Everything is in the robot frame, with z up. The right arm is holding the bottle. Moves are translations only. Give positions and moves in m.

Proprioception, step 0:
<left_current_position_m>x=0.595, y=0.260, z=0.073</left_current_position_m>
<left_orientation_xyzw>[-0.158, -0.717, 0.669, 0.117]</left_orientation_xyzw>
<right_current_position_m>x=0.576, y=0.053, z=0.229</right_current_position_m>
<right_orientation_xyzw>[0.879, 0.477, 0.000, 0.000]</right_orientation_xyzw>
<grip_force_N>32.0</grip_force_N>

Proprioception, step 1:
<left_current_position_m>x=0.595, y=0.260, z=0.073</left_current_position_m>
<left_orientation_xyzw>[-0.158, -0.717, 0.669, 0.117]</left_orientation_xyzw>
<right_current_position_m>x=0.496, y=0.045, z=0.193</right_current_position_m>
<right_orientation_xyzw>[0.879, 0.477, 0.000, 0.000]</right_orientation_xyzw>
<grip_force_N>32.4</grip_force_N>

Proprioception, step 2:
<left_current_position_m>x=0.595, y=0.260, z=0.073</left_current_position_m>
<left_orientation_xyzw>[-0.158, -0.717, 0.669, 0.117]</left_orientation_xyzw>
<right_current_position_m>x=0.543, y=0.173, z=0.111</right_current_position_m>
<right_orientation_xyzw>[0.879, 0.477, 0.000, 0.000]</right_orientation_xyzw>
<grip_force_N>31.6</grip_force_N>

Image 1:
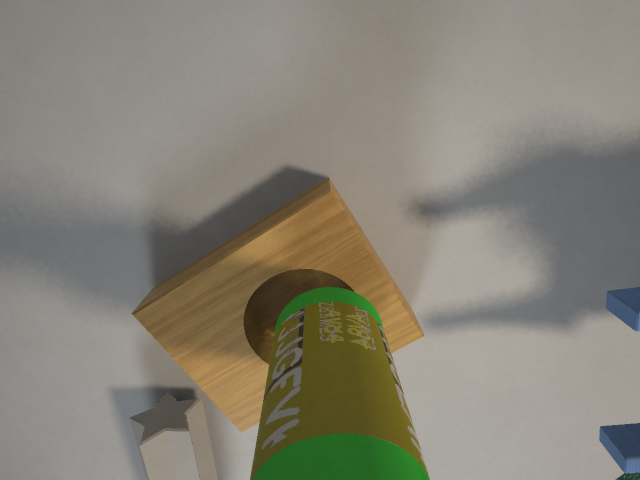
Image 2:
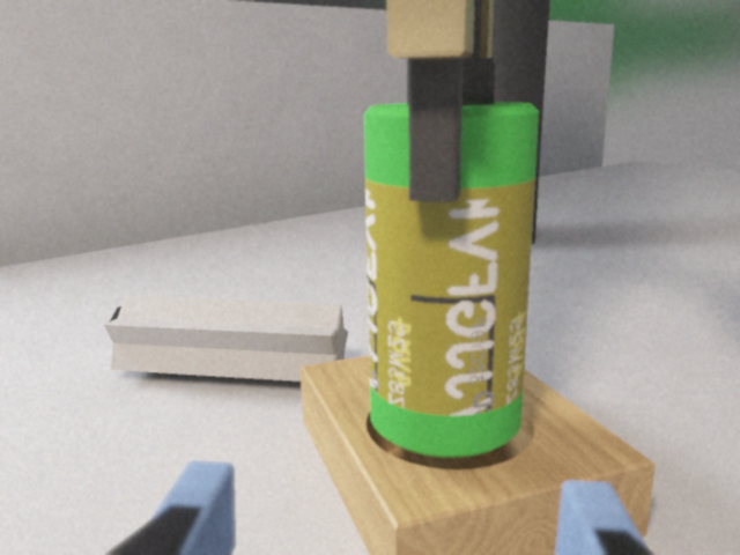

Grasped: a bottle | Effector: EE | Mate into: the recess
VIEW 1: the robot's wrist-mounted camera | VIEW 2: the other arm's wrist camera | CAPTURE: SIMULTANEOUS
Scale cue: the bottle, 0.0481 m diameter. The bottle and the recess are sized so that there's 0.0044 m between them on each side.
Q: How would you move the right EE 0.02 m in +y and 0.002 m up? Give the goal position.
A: x=0.543, y=0.193, z=0.113
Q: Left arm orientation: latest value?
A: [-0.158, -0.717, 0.669, 0.117]
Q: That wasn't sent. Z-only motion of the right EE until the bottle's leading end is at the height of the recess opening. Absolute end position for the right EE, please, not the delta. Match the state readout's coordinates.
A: x=0.543, y=0.173, z=0.104
